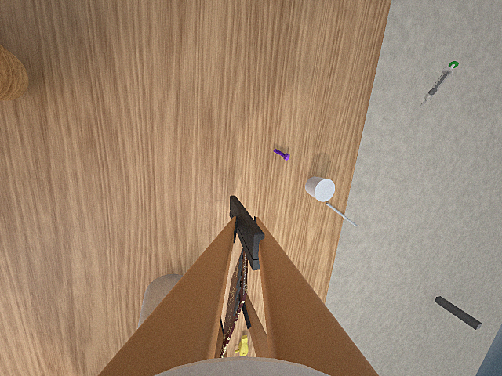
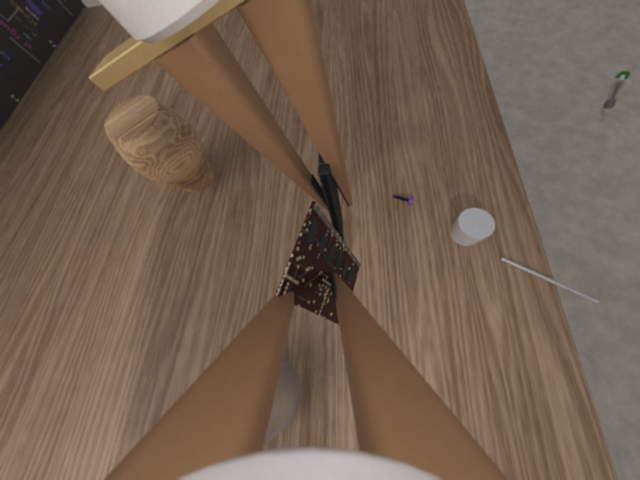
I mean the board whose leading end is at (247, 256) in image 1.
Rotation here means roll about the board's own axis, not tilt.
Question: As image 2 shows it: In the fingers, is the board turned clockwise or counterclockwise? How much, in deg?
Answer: Counterclockwise, 27 degrees
